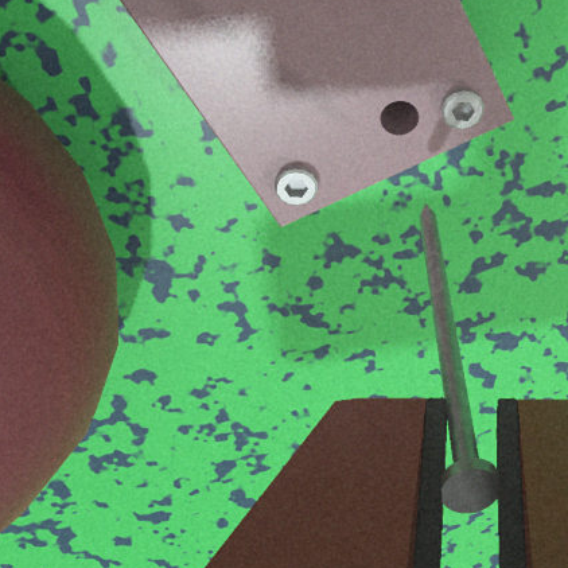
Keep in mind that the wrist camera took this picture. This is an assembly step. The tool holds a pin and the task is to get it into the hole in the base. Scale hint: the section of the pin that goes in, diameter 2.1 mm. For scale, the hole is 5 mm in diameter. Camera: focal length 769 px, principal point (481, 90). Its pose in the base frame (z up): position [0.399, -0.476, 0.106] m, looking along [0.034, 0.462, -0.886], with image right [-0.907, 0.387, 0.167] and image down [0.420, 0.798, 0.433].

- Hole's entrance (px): (399, 118)
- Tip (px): (425, 204)
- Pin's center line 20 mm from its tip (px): (441, 305)
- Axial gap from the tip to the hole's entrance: 8.1 mm
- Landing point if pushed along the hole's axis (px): (419, 170)
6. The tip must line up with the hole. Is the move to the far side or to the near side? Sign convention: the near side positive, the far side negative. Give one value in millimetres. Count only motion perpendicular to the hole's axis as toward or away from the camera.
8.4
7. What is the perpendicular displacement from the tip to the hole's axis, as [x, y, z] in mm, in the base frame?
[-1.1, -8.4, 0.0]
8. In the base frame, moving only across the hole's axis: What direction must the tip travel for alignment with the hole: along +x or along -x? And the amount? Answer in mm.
1.1 mm -x
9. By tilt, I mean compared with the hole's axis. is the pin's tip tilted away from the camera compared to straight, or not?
yes
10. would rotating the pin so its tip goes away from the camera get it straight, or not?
no
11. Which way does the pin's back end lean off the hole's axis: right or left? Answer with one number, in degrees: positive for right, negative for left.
-0.7
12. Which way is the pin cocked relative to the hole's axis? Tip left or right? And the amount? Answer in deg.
0.7° right
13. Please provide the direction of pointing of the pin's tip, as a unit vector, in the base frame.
[0.01, 0.06, -1.00]
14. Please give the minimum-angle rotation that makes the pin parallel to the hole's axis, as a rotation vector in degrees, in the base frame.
[-4, 0, 0]
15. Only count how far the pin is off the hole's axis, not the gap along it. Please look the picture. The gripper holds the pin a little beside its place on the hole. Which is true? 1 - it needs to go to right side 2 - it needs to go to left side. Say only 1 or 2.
2
